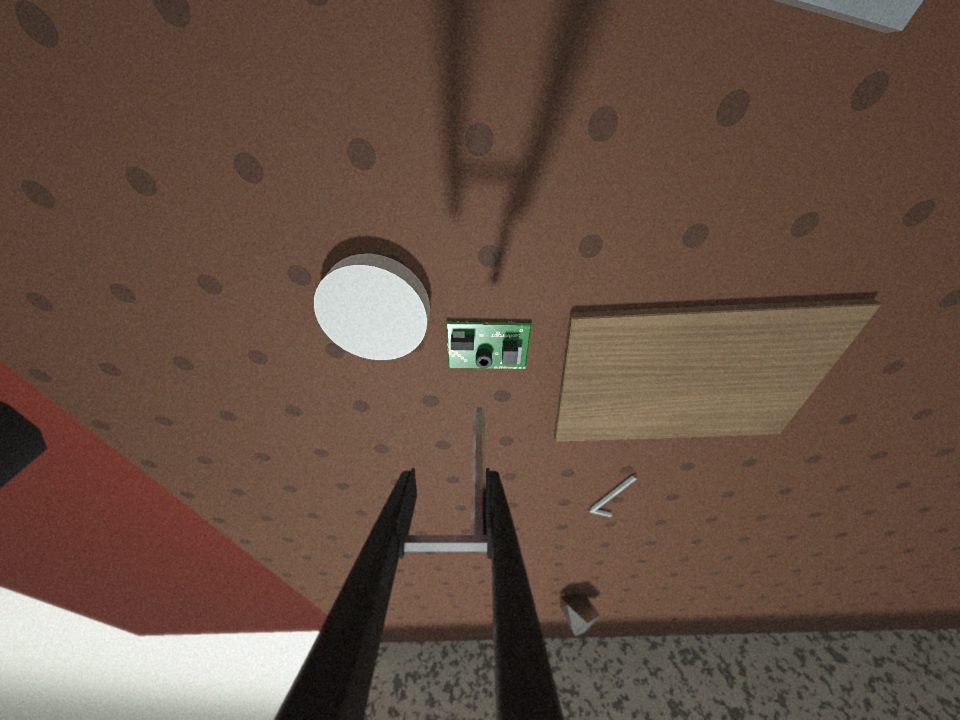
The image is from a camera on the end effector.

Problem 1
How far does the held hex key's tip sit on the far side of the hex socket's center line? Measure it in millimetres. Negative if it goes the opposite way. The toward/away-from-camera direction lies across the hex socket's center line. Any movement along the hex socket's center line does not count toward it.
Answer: -9.0
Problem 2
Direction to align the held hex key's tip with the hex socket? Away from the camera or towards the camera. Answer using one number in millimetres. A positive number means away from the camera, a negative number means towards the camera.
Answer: 9.0
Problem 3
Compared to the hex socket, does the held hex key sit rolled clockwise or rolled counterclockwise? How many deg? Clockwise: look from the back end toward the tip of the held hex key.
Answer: Can't tell exactly from this view: somewhere between 27° clockwise and 9° counterclockwise. I'd look again from closer, or from another side.
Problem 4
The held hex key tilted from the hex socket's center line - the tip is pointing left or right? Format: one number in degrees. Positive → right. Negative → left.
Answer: 0
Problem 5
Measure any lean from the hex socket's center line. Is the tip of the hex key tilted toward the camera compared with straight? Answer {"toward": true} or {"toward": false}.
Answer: {"toward": false}
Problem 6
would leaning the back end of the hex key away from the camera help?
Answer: yes
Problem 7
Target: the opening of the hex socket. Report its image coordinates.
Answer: (483, 362)
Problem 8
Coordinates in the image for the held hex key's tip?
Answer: (479, 410)
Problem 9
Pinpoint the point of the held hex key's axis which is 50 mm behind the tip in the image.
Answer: (478, 539)
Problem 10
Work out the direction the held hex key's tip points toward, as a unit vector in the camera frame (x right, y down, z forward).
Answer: [0.00, -0.51, 0.86]
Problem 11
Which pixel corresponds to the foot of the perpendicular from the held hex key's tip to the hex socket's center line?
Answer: (484, 426)
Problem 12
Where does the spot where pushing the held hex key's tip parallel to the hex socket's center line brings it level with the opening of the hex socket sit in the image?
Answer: (479, 347)
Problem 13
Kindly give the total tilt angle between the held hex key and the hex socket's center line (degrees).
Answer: 9°
